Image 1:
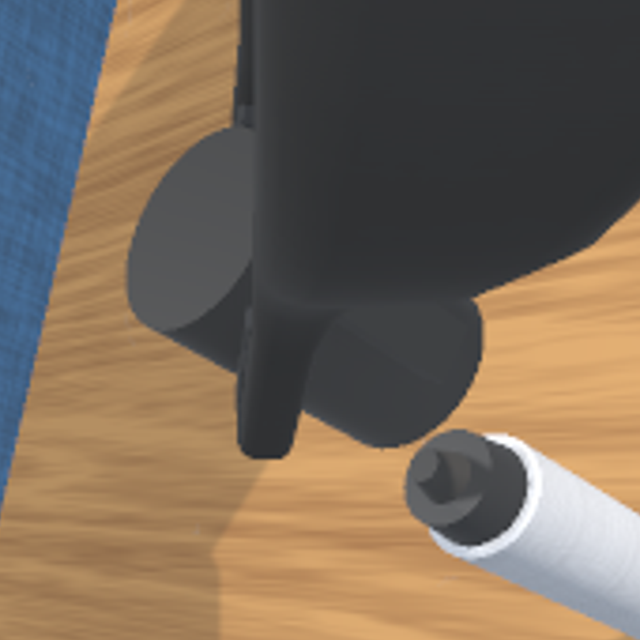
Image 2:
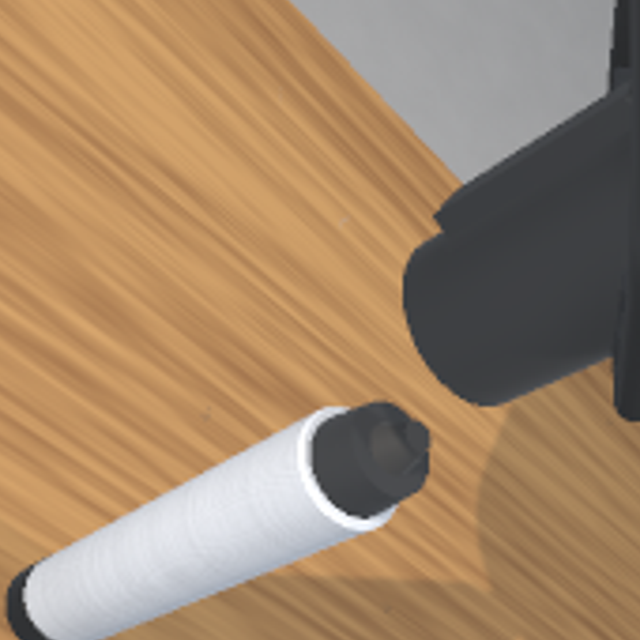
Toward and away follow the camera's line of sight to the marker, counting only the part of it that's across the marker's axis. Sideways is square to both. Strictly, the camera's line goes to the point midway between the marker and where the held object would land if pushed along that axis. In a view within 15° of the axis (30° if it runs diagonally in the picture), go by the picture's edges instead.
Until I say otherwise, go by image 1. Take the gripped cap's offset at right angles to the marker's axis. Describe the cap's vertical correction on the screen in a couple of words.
Move it down

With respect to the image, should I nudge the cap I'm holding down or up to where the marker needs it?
down

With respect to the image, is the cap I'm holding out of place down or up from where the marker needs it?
up

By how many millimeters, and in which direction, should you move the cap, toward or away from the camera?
9.4 mm away from the camera
